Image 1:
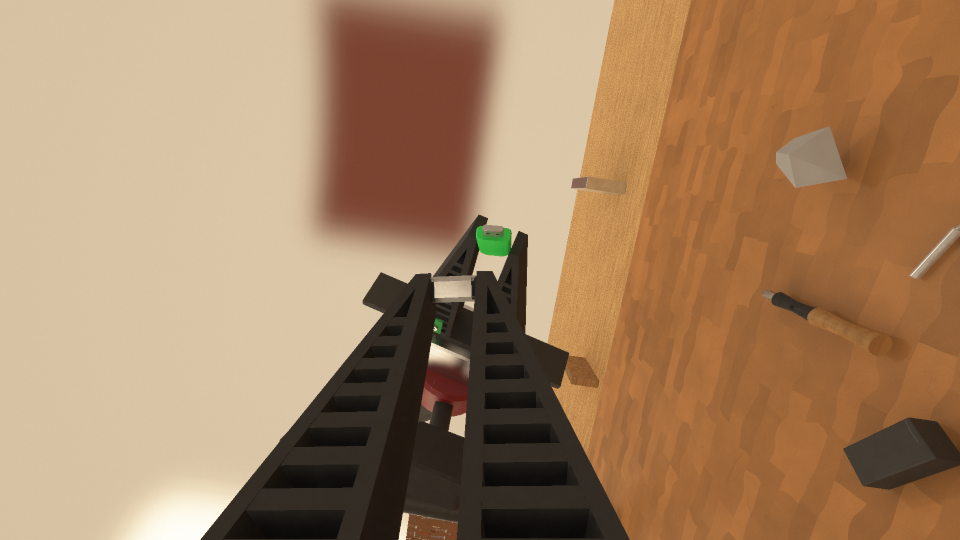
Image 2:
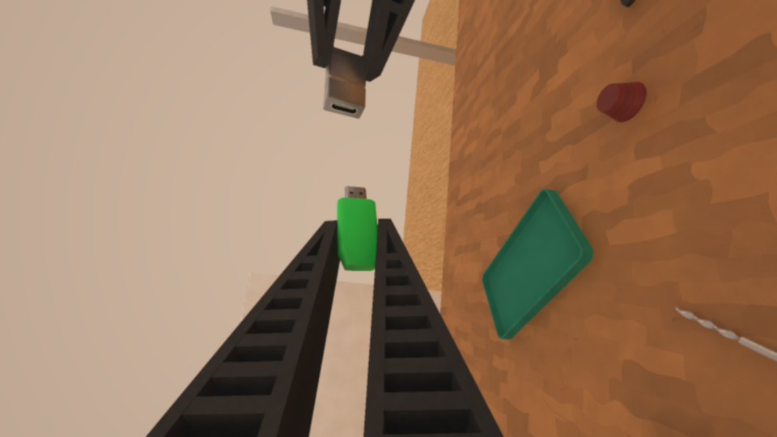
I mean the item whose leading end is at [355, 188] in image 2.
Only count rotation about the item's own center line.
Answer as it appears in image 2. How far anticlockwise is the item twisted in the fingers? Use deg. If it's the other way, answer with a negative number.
-17

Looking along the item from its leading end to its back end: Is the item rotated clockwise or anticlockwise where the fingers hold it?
anticlockwise

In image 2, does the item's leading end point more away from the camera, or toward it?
away
